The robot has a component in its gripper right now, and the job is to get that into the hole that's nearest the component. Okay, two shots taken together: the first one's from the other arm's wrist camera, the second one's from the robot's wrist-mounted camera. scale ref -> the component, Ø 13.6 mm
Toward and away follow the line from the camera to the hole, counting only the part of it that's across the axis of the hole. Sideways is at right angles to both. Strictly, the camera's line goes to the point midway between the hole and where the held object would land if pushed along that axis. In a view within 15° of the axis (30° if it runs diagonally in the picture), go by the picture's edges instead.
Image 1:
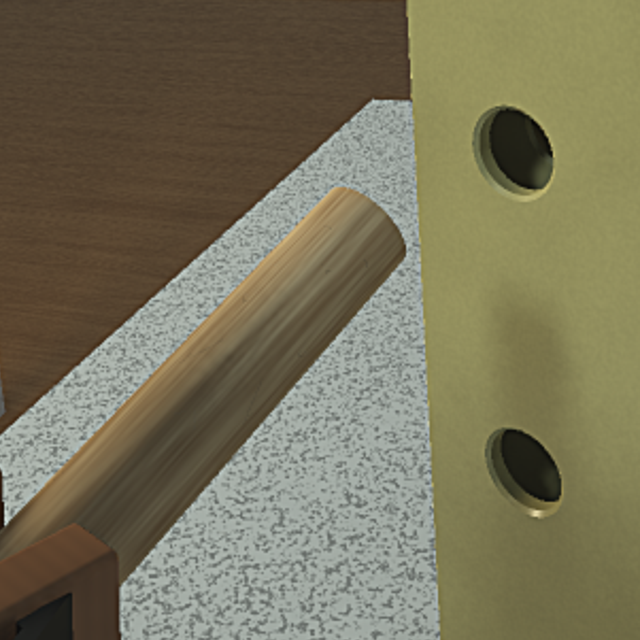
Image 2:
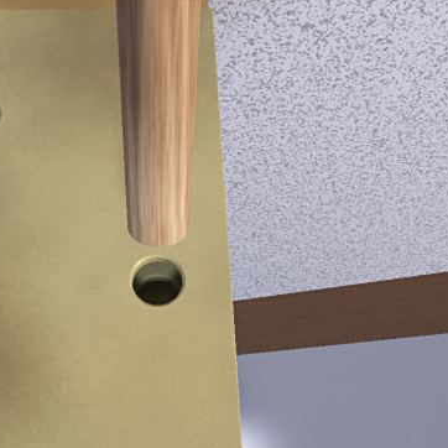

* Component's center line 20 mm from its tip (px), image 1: [269, 331]
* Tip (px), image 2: [158, 225]
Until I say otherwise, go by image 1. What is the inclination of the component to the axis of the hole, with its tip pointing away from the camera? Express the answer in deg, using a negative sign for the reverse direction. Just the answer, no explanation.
-13
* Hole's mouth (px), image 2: [157, 279]
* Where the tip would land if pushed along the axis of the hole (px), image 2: [159, 280]
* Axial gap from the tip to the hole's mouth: 33.7 mm
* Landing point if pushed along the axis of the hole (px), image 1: [508, 152]
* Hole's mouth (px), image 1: [512, 153]
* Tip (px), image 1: [365, 225]
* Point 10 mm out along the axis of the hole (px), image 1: [474, 173]
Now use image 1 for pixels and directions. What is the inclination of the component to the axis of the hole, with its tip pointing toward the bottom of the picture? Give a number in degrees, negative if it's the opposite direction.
-18
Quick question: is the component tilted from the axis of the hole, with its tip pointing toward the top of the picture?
Yes
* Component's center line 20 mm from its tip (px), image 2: [158, 149]
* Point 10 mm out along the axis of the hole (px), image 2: [156, 266]
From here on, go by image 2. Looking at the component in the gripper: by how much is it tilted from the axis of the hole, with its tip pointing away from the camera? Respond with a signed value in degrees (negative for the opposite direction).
-22
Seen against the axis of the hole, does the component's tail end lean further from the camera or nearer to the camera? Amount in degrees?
Further, 22 deg
